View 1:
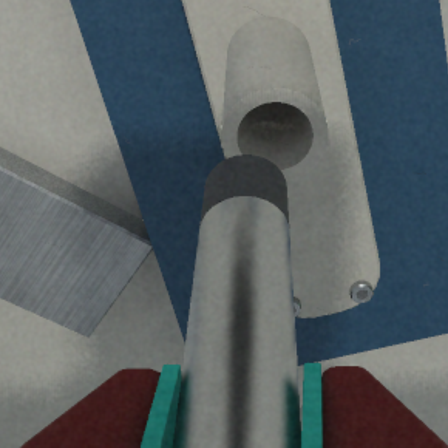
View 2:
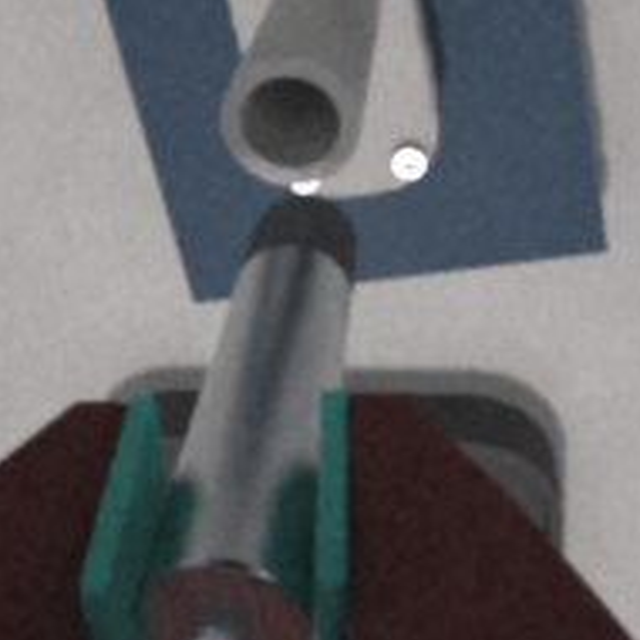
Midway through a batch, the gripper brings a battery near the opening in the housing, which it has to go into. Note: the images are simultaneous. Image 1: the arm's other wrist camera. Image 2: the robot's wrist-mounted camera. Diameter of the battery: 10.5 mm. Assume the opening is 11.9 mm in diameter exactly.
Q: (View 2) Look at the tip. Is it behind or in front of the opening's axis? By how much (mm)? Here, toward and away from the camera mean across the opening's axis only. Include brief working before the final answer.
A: View 2: tip at (305, 241), opening at (290, 123)
View 1: tip at (246, 188), opening at (275, 137)
Let g be the gap along the axis, d the offset away from view 2's camera, and s the offset to the right in view 2
s ≈ 5.0 mm
In view 2 it looks 10.6 mm out along the axis: 0.46 g + 0.89 d - 0.04 s = 10.6
In view 1 it looks 6.3 mm out along the axis: 0.45 g - 0.85 d - 0.28 s = 6.3
Solving: g = 20.3 mm, d = 1.7 mm
Answer: Behind, 1.7 mm
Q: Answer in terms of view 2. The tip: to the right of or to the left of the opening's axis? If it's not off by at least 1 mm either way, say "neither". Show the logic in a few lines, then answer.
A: Tip at (305, 241), opening at (290, 123)
Gap along the axis ≈ 20.3 mm
Pushed straight in, it lands at (327, 146)
Its miss has a component of 42.6 px to the right
Scale that way ≈ 8.5 px/mm
Offset = 42.6 / 8.5 = 5.0 mm
Answer: Right
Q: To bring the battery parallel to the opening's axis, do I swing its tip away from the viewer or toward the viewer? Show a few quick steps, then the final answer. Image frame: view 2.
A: If it were straight, the battery would be seen about 33° from end-on
It's seen about 31° from end-on
Its rear end leans 33 - 31 = 2° toward the viewer, so its tip points away from the viewer
Answer: Toward
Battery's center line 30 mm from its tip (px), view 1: (240, 367)
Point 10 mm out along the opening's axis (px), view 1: (277, 168)
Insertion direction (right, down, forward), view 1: [-0.10, -0.38, 0.92]
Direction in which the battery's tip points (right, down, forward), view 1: [-0.08, -0.42, 0.91]
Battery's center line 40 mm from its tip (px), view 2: (231, 578)
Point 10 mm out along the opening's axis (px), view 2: (276, 163)
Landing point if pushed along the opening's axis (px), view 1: (246, 120)
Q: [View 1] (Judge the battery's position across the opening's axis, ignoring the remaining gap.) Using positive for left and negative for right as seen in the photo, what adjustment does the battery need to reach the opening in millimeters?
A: -4.4 mm
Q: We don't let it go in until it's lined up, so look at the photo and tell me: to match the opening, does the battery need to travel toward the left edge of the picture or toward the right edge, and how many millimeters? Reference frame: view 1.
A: Toward the right edge, 4.4 mm
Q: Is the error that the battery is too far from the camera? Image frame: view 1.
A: No
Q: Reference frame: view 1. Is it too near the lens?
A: Yes
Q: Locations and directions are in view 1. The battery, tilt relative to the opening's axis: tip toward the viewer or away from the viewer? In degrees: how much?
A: Toward, 2°
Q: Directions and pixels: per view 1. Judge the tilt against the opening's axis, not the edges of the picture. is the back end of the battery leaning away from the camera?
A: yes
